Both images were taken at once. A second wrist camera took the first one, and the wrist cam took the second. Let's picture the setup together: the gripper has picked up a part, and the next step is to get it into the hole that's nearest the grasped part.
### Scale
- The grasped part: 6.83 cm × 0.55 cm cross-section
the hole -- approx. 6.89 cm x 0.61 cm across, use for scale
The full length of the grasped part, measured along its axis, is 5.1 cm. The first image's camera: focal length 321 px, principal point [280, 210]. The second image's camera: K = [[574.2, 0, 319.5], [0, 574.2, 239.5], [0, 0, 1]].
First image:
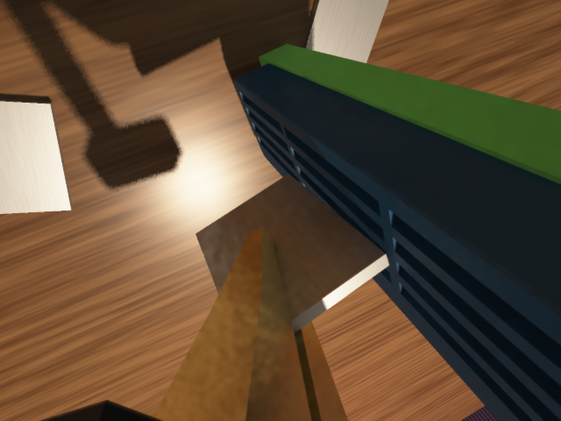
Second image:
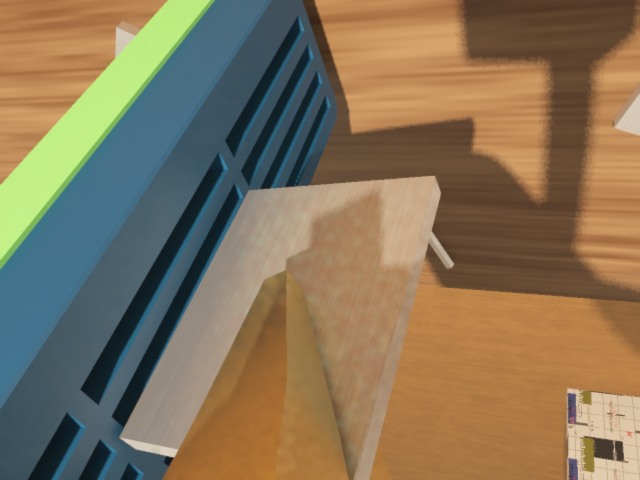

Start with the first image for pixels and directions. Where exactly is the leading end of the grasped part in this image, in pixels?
[328, 209]

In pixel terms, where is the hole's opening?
[333, 205]

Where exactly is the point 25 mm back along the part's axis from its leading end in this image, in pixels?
[275, 245]

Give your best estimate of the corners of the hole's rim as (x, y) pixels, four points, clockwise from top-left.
[296, 165], [386, 252], [388, 264], [300, 175]

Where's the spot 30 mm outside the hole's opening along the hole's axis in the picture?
[267, 241]

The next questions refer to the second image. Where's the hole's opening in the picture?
[189, 288]

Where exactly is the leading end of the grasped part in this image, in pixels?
[199, 302]

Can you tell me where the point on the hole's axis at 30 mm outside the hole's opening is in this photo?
[303, 290]

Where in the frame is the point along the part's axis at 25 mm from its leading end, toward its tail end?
[290, 305]

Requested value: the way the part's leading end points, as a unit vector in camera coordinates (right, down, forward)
[-0.87, 0.02, 0.48]

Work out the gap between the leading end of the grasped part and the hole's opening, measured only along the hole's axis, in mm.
3.3

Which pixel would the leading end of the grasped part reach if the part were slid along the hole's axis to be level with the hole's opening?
[187, 302]

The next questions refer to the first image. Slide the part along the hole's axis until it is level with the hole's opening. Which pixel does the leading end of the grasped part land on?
[336, 205]

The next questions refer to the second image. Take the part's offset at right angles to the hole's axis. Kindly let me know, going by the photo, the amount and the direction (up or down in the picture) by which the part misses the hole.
Down, 3.2 mm

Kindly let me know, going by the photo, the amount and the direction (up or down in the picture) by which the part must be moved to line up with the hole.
Up, 3.2 mm

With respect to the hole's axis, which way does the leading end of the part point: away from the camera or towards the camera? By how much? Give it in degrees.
5° away

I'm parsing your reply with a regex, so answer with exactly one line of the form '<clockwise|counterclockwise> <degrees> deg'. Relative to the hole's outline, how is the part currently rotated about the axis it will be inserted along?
counterclockwise 2 deg

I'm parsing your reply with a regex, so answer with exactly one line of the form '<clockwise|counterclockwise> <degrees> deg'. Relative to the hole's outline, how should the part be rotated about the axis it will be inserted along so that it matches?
clockwise 2 deg

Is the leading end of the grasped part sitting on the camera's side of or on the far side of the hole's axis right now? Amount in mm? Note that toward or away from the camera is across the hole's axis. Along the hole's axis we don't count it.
0.4 mm to the camera's side

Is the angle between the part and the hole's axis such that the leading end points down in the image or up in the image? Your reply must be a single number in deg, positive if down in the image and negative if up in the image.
0

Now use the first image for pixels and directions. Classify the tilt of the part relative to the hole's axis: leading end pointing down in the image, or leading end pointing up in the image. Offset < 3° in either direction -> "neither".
up

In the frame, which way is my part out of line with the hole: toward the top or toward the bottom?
bottom
